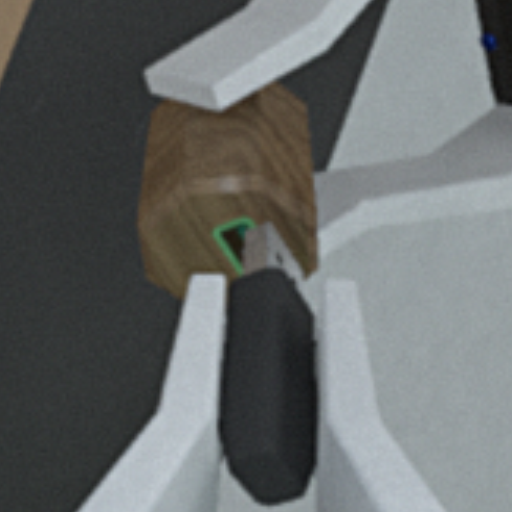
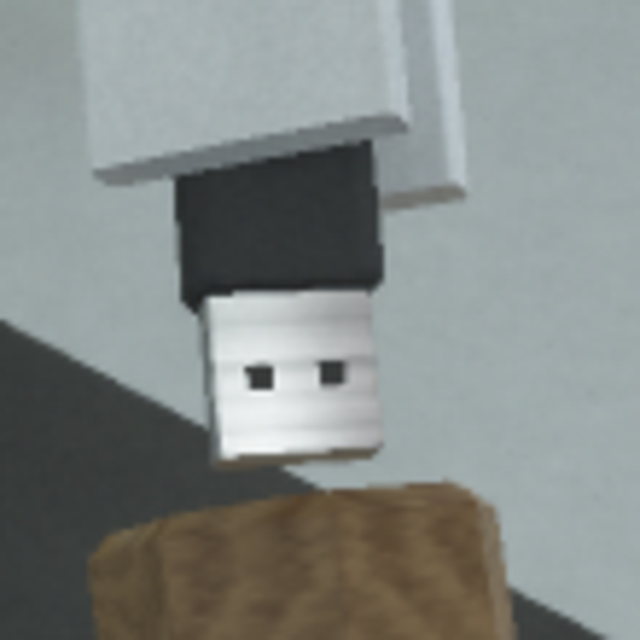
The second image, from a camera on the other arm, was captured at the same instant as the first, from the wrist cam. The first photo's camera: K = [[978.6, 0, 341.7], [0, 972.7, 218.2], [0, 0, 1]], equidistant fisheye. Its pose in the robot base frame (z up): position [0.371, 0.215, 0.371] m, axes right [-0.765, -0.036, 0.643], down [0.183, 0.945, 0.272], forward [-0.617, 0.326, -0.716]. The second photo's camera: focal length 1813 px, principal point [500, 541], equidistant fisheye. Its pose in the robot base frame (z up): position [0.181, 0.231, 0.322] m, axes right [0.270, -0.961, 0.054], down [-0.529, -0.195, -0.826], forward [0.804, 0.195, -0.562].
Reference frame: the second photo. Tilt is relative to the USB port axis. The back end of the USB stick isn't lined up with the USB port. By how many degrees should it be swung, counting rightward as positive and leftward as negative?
-2°
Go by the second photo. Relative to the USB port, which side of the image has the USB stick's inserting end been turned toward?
Left
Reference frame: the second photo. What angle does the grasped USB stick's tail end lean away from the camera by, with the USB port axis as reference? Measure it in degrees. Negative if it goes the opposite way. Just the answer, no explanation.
3
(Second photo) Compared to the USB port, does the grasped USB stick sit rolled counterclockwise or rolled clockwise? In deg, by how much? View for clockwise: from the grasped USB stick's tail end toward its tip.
1° counterclockwise
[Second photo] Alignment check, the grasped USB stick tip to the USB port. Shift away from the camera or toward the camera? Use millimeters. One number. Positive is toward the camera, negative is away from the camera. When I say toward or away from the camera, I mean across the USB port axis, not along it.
-5
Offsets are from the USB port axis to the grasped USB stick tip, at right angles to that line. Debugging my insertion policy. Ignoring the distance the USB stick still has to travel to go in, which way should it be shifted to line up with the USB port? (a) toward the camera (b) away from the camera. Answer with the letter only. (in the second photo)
b
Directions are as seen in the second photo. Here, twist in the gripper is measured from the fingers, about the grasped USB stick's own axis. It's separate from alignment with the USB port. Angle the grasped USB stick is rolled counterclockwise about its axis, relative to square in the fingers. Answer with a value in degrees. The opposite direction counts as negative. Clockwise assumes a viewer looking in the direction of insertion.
28
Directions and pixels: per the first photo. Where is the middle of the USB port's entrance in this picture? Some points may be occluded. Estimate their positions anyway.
[248, 252]
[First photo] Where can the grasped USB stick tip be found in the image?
[274, 251]
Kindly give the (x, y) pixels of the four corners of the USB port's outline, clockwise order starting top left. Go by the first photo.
[217, 232], [245, 221], [279, 272], [252, 282]
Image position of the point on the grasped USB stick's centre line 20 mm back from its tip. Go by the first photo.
[271, 339]
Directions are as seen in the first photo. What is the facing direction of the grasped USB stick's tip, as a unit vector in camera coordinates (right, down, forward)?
[-0.03, -0.61, 0.79]
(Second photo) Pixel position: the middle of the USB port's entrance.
[284, 509]
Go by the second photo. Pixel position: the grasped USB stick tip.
[297, 460]
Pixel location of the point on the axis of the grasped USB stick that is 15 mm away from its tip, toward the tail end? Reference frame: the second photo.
[279, 257]
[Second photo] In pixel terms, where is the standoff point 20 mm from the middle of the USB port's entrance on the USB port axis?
[249, 247]
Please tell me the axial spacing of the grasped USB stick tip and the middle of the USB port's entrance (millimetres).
3
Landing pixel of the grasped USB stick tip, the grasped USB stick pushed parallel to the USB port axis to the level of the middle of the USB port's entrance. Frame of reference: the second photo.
[303, 501]
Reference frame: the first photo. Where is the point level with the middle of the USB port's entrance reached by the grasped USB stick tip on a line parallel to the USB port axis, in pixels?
[274, 239]
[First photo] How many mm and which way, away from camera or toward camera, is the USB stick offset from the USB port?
3 mm toward the camera.
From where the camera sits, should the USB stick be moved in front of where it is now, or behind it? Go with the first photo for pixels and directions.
behind
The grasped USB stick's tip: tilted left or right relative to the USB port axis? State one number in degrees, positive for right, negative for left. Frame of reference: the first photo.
3
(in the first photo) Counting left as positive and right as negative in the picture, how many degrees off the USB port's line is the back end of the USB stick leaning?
3°
